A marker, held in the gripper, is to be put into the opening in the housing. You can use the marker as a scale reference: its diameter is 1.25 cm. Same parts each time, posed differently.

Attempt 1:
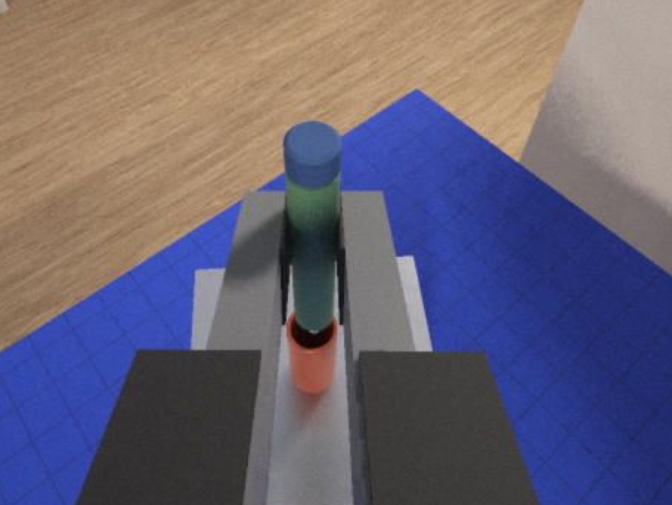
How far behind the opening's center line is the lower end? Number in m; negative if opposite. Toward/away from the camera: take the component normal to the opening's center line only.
-0.0019

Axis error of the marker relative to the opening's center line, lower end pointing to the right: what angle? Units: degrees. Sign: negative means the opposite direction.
0

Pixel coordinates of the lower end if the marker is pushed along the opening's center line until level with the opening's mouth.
(314,333)

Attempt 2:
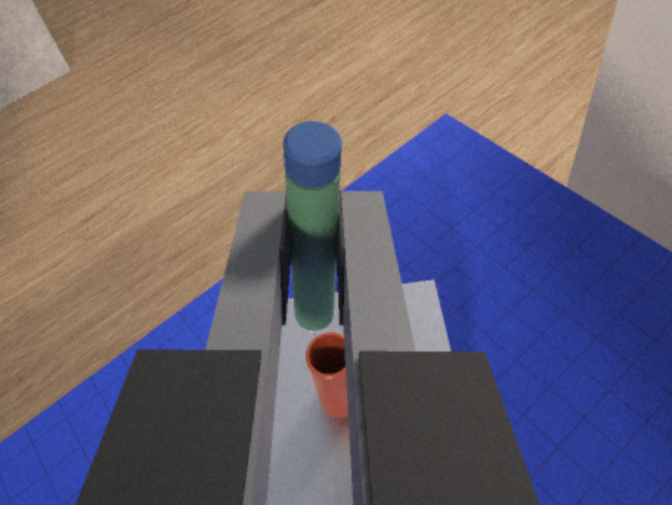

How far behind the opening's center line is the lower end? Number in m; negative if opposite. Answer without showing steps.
-0.0002

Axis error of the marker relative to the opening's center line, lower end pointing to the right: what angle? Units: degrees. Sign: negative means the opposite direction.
-6

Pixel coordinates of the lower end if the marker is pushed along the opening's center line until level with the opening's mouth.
(321,357)

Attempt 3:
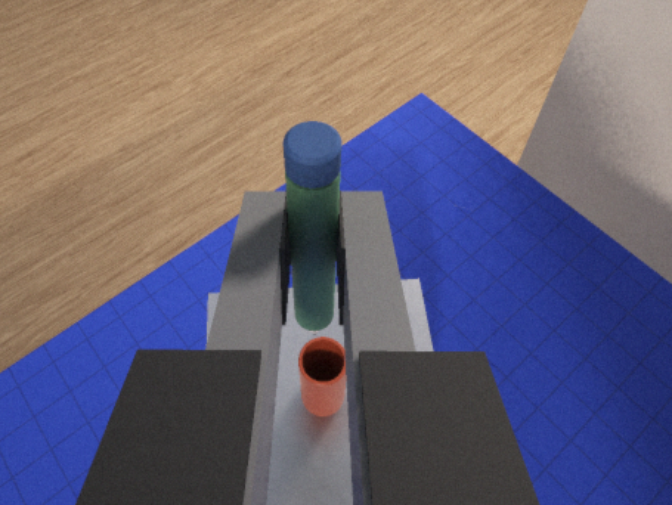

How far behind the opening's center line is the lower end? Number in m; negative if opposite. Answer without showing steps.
0.0040

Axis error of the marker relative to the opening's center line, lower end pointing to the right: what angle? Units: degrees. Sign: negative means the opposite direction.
0

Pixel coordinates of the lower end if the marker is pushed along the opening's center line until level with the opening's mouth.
(314,349)

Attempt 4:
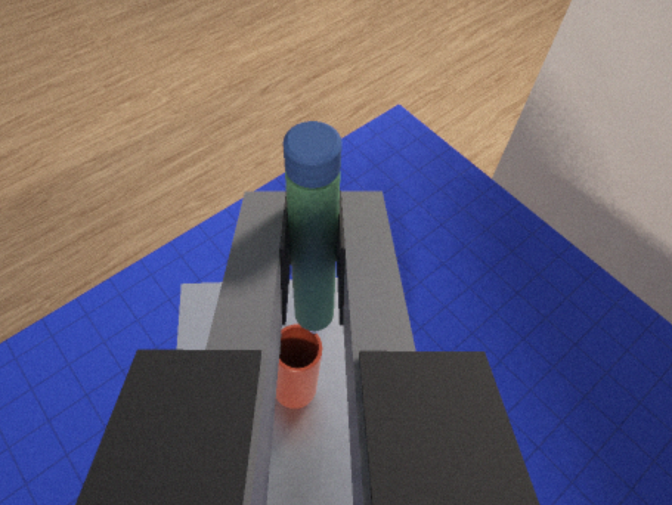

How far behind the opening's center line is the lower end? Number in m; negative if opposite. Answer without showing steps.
0.0010

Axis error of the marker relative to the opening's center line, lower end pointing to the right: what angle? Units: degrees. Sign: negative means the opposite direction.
3

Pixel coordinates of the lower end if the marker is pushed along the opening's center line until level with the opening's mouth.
(312,345)
